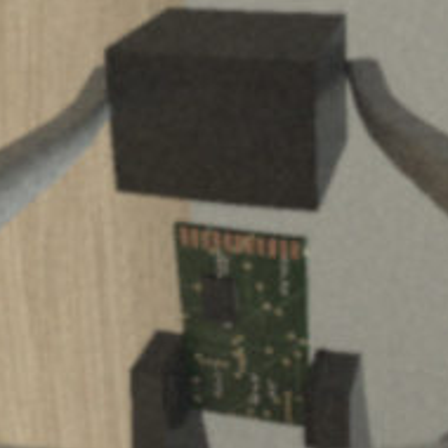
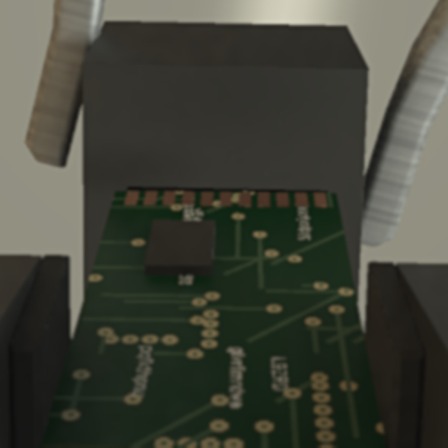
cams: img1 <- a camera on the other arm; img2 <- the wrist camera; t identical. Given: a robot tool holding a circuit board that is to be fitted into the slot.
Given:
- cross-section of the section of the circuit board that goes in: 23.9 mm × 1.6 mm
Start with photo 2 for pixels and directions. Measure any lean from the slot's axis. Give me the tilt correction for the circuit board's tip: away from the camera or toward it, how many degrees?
Away from the camera, 2°

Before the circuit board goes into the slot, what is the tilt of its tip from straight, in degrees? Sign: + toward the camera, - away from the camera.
+2°

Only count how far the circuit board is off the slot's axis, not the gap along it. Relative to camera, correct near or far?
Far

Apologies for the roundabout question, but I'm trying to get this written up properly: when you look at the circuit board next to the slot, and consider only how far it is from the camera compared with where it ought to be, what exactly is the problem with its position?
It's too close to the camera

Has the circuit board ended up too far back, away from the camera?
No
